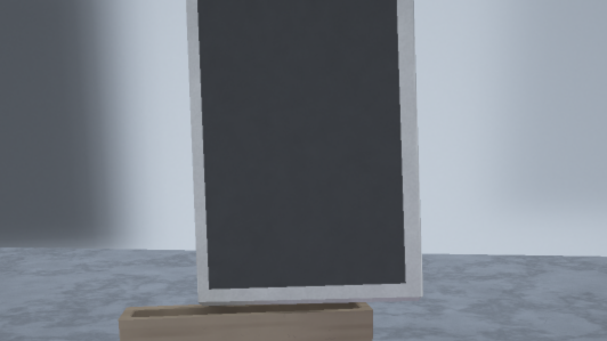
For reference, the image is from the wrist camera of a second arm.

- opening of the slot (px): [247, 308]
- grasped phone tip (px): [306, 302]
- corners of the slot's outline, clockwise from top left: [135, 309], [354, 300], [361, 308], [130, 317]
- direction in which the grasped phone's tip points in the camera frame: [0.04, 1.00, 0.02]
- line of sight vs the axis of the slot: 77°
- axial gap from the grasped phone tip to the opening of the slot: 3 mm
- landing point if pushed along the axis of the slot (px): [306, 312]
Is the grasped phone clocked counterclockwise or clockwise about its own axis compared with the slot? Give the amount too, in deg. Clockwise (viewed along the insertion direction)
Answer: 21° clockwise
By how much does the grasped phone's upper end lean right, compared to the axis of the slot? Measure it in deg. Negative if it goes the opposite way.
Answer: -1
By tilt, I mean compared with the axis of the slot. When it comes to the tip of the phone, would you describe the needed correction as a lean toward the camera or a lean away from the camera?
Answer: Away
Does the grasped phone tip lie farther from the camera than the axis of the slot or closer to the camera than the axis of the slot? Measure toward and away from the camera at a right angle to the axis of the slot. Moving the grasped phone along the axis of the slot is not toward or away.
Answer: closer
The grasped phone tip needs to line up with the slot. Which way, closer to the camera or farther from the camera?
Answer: farther
